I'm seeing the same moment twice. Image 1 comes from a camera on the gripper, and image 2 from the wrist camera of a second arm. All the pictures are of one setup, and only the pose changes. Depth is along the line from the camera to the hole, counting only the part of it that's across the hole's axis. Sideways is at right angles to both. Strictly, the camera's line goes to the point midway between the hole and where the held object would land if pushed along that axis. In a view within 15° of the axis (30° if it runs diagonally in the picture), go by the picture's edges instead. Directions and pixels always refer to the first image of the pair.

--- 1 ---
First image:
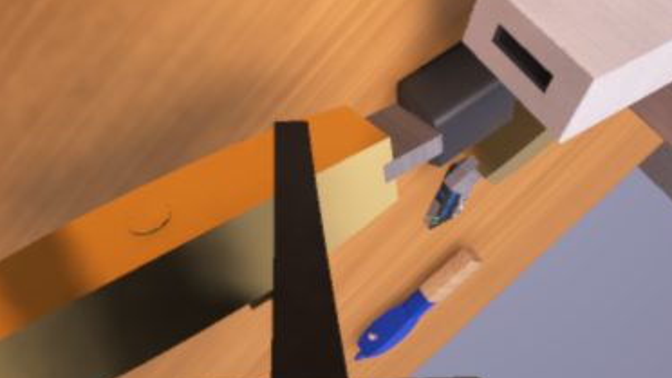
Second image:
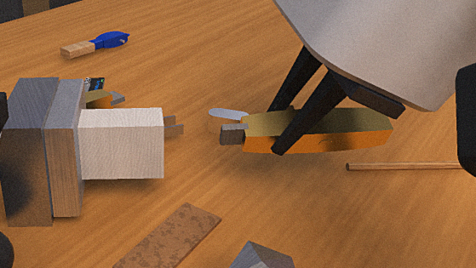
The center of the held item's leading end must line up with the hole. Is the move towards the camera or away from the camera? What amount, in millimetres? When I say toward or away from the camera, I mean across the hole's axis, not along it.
1 mm away
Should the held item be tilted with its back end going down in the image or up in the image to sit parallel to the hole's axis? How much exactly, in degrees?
2° up
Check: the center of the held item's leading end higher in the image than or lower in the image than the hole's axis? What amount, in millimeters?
3 mm lower
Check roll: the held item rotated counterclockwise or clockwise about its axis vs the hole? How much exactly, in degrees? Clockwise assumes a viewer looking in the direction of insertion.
25° counterclockwise
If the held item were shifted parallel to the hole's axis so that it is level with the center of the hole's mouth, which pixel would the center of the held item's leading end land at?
[533, 70]

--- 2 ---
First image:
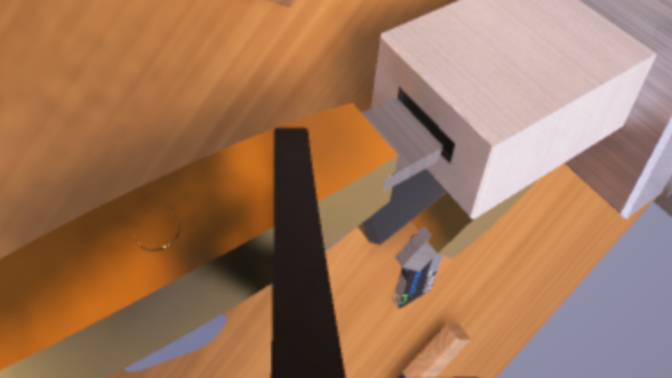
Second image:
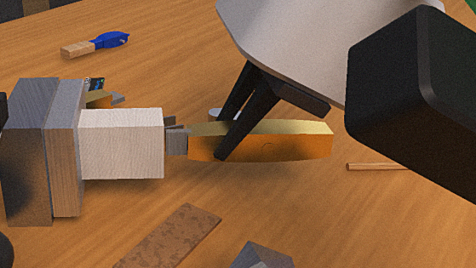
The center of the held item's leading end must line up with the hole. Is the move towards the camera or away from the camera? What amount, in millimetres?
0 mm
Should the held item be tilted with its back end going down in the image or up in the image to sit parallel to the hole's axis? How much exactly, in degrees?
0°
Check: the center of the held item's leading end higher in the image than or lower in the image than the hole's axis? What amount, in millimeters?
0 mm
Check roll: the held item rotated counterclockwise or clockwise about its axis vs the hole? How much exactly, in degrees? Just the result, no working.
0°
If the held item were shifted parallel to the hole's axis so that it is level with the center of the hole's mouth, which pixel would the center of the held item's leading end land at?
[423, 124]

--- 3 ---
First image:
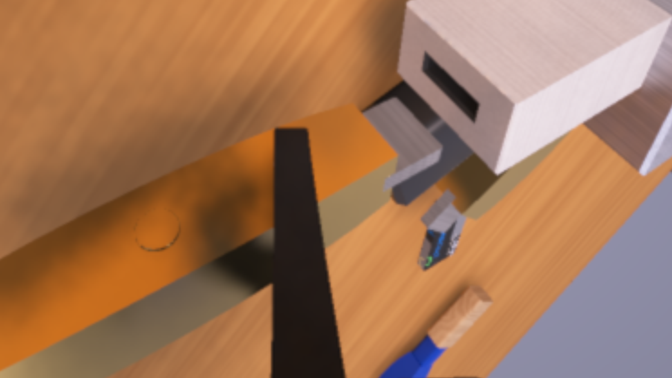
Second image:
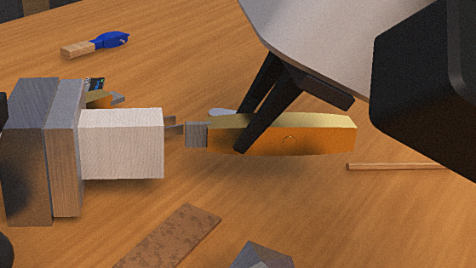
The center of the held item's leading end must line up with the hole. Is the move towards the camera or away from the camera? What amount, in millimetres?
2 mm away
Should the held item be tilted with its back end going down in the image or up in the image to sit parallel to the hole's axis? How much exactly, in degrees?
1° down
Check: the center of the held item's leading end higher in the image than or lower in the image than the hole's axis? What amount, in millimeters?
4 mm lower
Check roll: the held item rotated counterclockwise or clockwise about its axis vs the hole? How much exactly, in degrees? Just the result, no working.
0°
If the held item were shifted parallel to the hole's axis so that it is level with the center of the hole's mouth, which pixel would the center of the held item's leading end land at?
[463, 102]

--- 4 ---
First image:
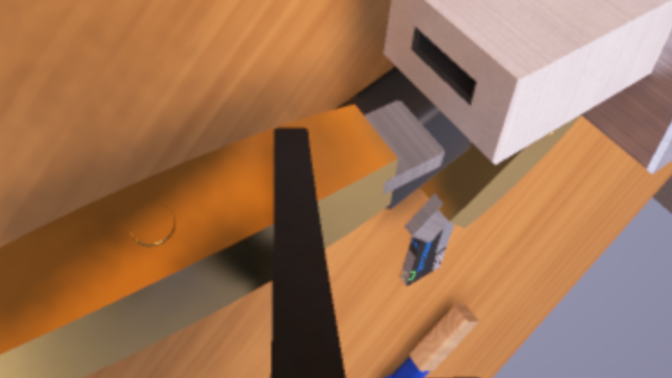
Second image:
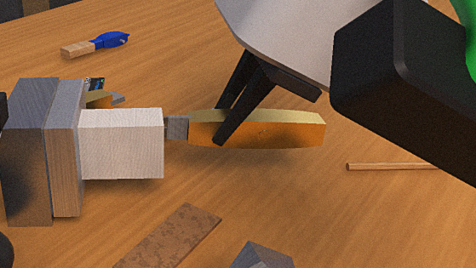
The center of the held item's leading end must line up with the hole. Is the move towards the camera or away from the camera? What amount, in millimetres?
11 mm towards
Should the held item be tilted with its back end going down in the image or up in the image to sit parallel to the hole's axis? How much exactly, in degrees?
2° down
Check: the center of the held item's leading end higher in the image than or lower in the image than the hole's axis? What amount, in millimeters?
8 mm lower
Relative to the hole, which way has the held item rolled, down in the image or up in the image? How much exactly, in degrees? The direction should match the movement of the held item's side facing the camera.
0°
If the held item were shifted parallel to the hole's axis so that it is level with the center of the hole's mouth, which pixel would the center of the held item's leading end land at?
[434, 124]

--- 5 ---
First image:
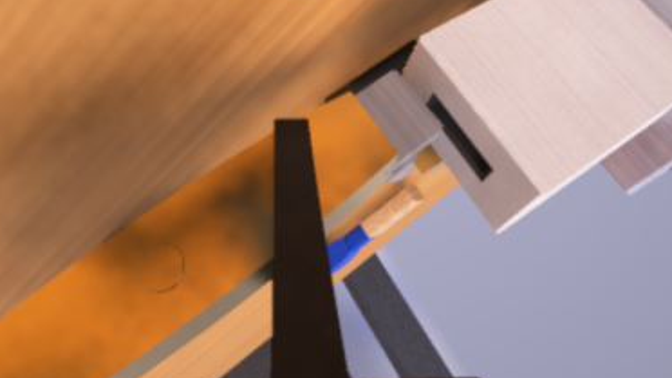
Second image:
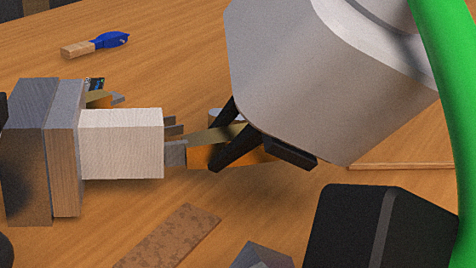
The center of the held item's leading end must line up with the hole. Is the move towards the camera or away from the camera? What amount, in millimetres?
4 mm towards
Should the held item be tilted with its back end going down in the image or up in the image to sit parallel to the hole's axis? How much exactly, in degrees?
5° up
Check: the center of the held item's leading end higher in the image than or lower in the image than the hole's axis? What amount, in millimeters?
8 mm higher
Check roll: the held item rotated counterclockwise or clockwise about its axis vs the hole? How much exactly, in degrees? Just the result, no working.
1° counterclockwise
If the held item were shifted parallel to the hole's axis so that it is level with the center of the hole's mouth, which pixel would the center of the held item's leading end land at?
[420, 99]
